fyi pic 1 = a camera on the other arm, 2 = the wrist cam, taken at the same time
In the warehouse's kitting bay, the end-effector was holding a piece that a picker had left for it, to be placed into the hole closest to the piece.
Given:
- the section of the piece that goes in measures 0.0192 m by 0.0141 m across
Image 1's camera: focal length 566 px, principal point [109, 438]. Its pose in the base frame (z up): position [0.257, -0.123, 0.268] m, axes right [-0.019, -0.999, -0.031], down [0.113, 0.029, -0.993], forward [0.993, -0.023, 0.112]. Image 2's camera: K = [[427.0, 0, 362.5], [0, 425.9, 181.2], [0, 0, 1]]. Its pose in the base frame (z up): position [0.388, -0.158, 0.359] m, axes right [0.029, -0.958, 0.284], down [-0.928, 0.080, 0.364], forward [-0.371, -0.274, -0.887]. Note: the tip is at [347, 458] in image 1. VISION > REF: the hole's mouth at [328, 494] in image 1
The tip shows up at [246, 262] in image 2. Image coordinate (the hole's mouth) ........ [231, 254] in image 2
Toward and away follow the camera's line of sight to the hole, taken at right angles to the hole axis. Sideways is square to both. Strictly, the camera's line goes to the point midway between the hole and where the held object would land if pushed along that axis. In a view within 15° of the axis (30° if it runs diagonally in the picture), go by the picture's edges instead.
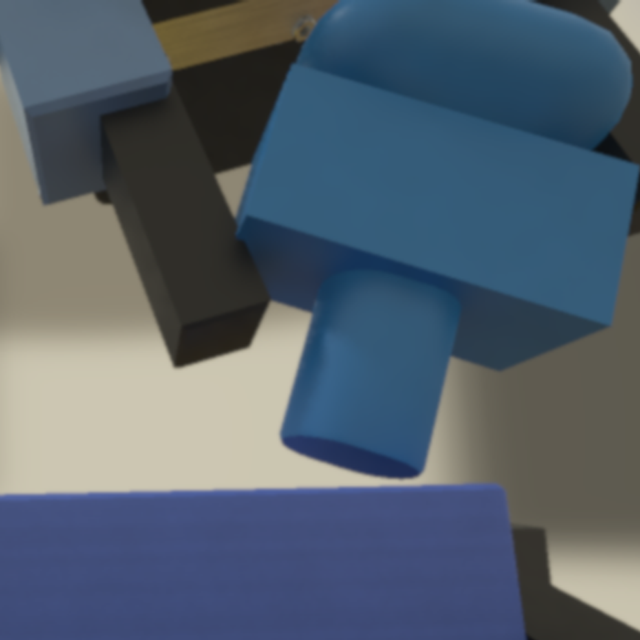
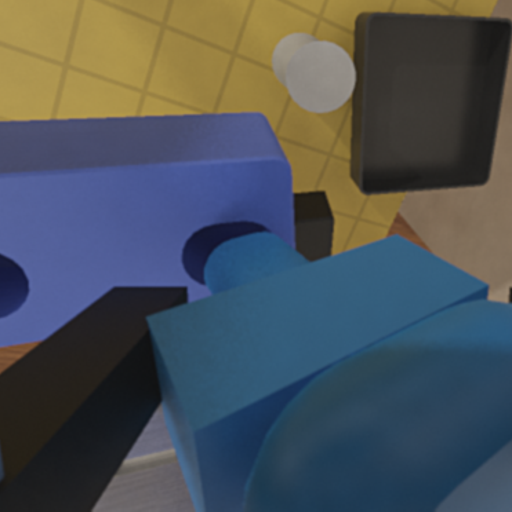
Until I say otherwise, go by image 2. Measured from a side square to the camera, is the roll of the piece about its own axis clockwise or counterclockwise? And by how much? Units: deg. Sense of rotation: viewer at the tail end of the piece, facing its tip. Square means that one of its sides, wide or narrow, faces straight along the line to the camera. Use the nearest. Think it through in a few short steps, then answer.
Across its tip, its midline runs from [205, 274] to [282, 251]
Square to the camera, that would run from [214, 291] to [276, 235]
So it's rolled about 31° clockwise
Answer: 31° clockwise
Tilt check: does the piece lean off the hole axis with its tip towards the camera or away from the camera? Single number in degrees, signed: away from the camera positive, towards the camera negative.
1
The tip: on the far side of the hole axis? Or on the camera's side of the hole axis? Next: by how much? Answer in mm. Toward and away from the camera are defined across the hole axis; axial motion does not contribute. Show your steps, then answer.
Image 2: tip at [246, 262], hole at [231, 254]
Image 1: tip at [347, 458], hole at [328, 494]
Let g be the gap along the axis, d the offset away from image 2's camera, and s the offset to the right in image 2
s ≈ 3.0 mm
In image 2 it looks 2.1 mm out along the axis: 0.47 g + 0.88 d - 0.03 s = 2.1
In image 1 it looks 4.8 mm out along the axis: 1.0 g + 0.05 d - 0.02 s = 4.8
Solving: g = 4.9 mm, d = -0.1 mm
Answer: 0.1 mm to the camera's side
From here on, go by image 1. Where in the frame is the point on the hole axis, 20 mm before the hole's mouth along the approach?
[316, 352]
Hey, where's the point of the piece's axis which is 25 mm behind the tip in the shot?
[388, 294]
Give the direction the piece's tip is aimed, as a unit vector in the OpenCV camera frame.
[-0.31, 0.94, -0.17]
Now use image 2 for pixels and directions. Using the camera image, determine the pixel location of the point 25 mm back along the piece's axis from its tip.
[299, 319]
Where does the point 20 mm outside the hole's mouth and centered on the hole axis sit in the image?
[233, 303]
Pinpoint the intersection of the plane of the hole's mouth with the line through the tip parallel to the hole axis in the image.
[245, 252]
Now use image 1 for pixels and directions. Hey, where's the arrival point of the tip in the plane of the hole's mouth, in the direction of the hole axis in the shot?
[350, 493]
